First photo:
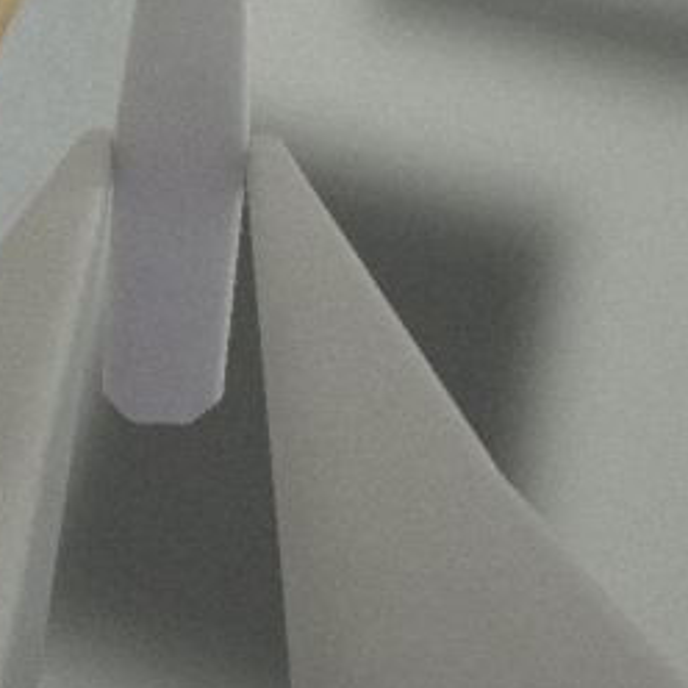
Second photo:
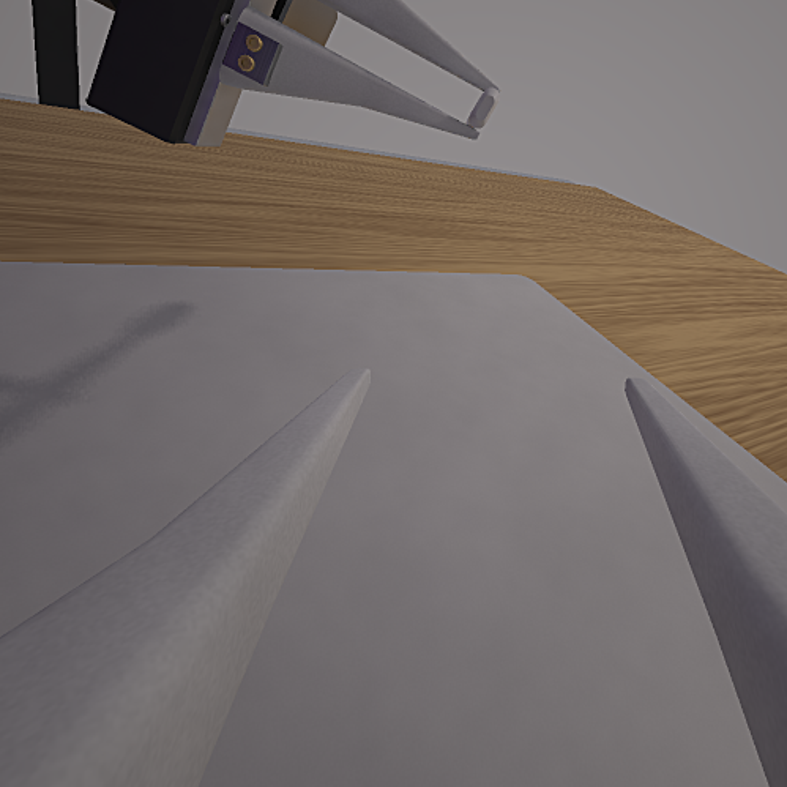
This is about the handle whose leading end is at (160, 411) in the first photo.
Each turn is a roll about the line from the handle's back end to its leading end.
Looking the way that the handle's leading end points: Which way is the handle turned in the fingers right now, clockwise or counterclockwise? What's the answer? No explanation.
Counterclockwise

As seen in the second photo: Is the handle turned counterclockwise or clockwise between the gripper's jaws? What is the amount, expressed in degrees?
4° clockwise

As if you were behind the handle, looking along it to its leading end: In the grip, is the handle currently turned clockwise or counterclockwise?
Counterclockwise

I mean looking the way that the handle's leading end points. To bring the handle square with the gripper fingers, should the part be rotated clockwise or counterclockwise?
Clockwise
